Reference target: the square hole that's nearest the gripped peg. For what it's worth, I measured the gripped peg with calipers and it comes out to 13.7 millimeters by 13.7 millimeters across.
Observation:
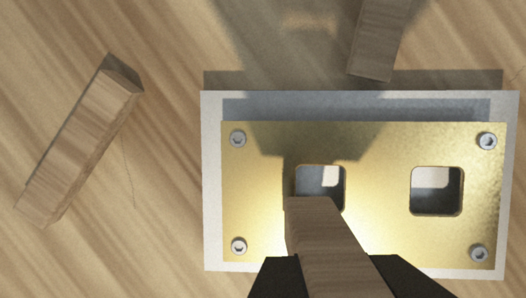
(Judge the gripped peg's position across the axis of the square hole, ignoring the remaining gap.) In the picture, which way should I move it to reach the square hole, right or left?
right
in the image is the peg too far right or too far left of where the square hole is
too far left
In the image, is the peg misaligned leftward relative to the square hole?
Yes
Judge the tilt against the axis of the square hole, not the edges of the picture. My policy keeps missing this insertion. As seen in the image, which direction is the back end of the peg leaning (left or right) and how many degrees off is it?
Right, 6 degrees
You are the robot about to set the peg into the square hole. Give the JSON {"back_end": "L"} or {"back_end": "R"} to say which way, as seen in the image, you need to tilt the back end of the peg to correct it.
{"back_end": "L"}
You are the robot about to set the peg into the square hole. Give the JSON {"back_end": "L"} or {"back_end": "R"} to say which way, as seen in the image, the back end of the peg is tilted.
{"back_end": "R"}
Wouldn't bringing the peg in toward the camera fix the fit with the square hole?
Yes
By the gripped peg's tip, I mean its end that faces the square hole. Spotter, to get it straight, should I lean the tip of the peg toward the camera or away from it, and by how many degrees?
Away from the camera, 3°
